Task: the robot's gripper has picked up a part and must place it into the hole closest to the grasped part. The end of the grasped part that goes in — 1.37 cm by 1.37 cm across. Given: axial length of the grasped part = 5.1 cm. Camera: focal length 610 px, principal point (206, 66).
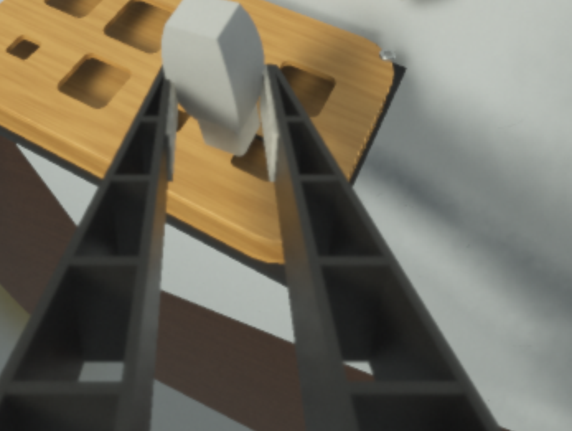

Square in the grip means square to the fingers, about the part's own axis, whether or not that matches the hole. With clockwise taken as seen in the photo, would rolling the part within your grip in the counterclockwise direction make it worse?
No
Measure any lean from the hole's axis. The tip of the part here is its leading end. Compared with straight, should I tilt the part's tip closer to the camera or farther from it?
Closer to the camera.
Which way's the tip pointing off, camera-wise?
Away from the camera.
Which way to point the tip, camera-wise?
Toward the camera.
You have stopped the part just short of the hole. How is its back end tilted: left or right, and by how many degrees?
Left, 10°
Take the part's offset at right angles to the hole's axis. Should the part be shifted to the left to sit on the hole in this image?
No
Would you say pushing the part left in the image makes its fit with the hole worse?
Yes
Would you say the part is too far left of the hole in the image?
Yes
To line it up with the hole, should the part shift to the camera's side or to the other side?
the other side
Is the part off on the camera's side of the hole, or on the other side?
the camera's side
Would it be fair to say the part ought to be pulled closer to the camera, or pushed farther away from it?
pushed
